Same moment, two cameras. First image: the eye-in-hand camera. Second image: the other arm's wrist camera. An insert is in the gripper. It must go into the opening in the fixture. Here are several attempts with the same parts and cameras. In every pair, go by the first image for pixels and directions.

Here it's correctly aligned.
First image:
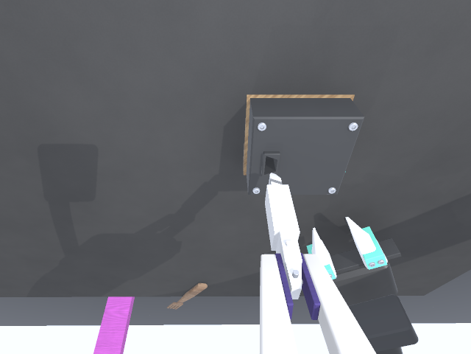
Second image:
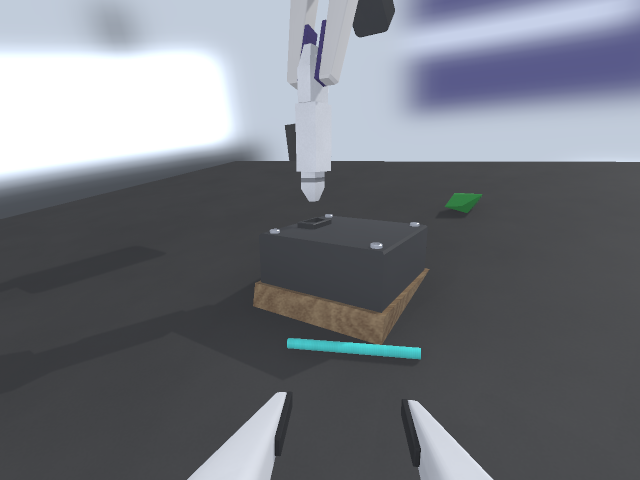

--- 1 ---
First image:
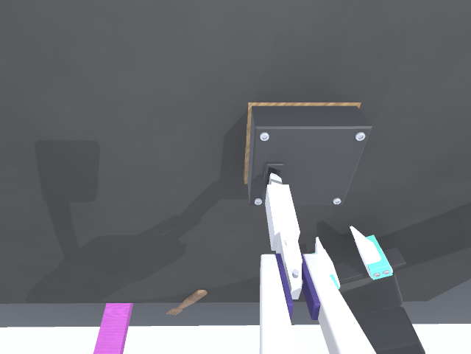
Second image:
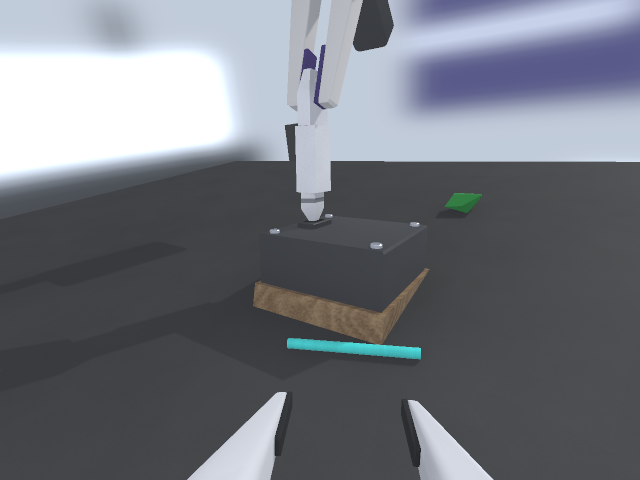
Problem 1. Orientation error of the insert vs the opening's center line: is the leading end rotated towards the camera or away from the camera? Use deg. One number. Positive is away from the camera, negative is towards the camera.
0
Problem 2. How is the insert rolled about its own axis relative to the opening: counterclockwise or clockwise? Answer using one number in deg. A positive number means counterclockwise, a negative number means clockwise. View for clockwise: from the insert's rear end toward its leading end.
0
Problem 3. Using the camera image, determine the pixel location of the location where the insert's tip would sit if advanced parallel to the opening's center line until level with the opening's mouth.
(273, 176)
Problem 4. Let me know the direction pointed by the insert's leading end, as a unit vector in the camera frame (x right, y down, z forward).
[-0.01, -0.65, 0.76]

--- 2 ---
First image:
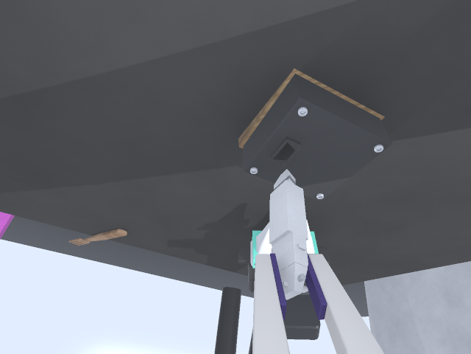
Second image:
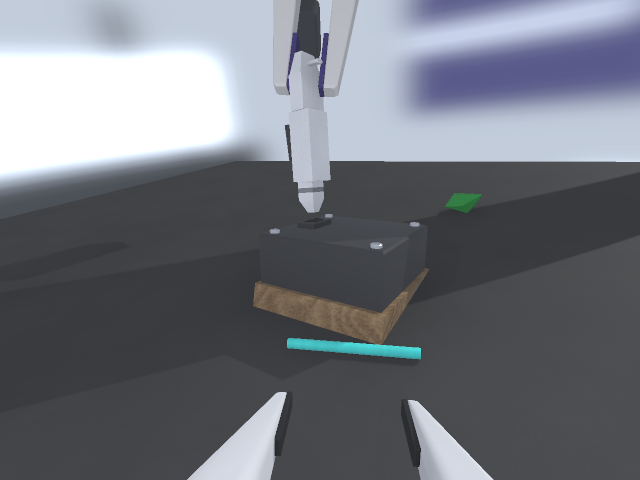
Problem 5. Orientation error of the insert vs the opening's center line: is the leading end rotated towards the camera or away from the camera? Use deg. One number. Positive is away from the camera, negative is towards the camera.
5
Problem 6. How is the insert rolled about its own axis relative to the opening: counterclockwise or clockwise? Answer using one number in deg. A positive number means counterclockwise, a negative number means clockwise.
-4
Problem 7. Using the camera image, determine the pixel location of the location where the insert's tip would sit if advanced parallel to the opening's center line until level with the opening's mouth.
(284, 165)
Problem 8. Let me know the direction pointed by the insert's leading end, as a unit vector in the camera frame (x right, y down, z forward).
[0.11, -0.69, 0.72]
